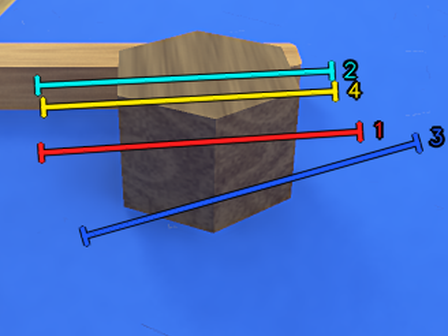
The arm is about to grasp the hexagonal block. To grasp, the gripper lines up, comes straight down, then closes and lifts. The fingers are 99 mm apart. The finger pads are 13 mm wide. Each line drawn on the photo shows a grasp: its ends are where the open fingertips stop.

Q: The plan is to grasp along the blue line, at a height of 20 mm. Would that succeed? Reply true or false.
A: false
